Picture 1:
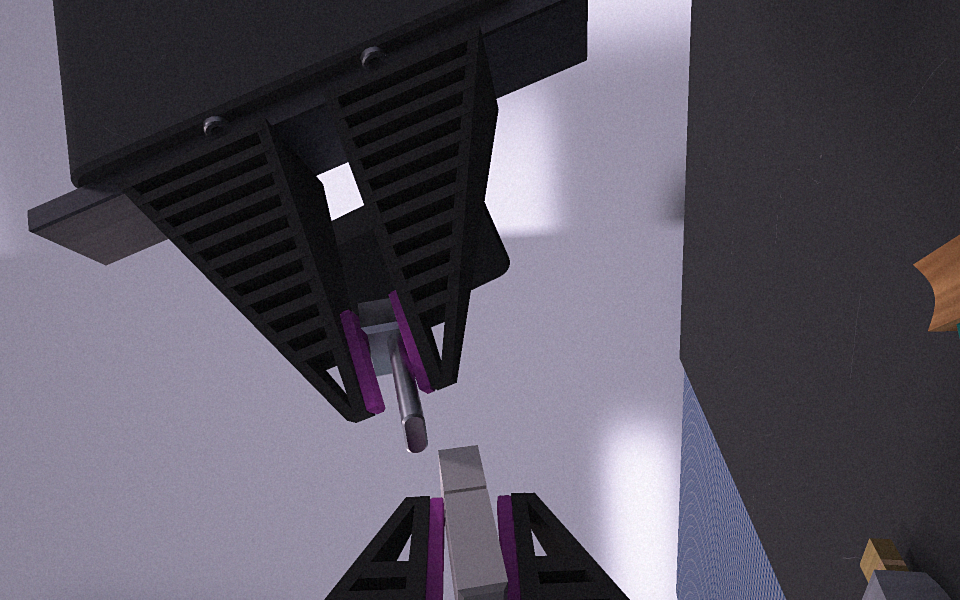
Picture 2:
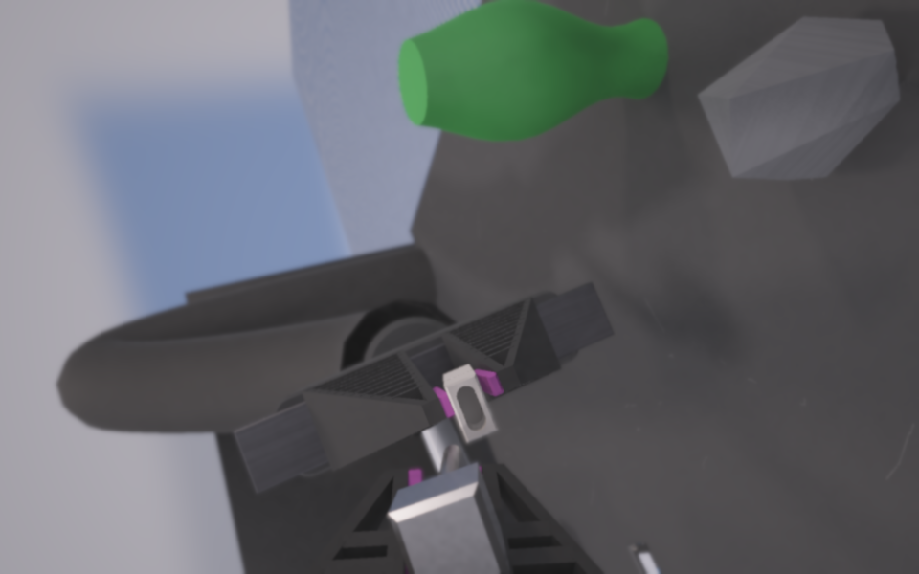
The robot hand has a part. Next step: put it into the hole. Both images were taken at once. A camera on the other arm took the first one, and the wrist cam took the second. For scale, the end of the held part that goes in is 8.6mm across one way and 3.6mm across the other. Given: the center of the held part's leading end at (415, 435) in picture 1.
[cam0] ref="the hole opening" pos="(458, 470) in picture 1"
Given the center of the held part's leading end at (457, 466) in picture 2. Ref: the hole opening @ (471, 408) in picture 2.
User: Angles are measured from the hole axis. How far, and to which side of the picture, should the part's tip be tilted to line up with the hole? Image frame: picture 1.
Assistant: 4° to the left
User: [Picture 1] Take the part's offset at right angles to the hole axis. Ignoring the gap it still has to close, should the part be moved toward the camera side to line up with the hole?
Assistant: No
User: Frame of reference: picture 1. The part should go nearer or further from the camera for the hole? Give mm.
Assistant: Further, 9 mm.
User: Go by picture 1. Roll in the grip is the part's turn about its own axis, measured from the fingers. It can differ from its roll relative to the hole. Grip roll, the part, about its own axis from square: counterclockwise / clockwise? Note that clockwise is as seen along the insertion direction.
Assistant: Counterclockwise
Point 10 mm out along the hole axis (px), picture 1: (451, 426)
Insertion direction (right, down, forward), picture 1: [0.17, 0.52, -0.84]
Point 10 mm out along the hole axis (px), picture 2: (475, 417)
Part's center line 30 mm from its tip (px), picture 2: (449, 538)
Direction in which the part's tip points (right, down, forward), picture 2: [0.03, 0.04, 1.00]
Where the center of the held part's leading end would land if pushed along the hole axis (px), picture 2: (457, 466)
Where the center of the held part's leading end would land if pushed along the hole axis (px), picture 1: (415, 436)
